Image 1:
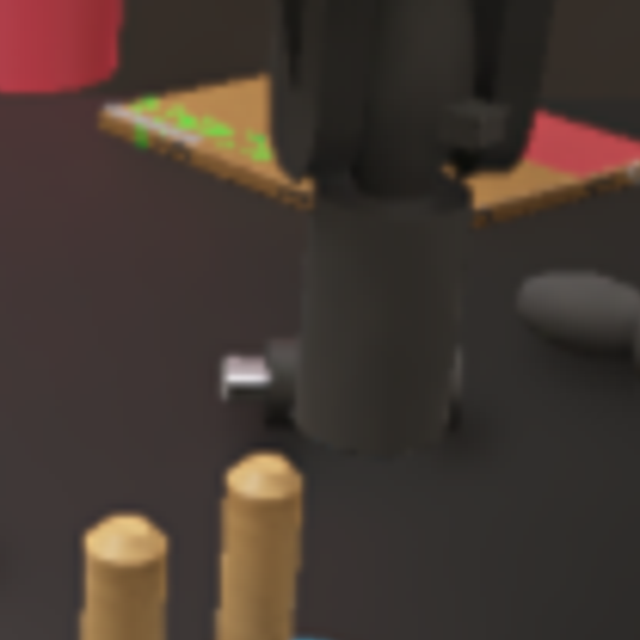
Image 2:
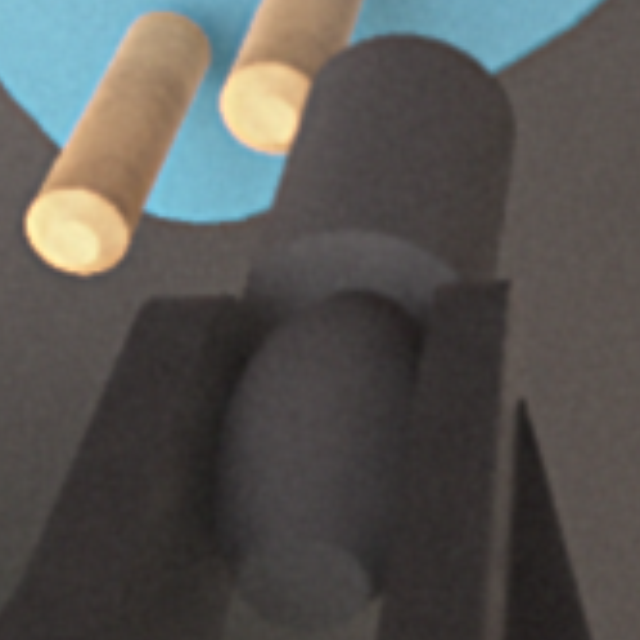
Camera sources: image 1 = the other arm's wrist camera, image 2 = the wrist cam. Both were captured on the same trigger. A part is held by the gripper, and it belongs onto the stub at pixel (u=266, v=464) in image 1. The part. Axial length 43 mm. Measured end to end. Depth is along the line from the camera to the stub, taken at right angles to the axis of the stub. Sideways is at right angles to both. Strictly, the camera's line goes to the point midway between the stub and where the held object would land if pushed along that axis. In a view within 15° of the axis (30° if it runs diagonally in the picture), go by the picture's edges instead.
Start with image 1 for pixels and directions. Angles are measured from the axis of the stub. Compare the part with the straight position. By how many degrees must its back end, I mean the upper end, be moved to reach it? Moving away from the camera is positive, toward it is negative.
+2°
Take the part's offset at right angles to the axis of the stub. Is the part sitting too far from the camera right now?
Yes
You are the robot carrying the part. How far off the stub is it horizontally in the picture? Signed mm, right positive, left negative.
+9.2 mm
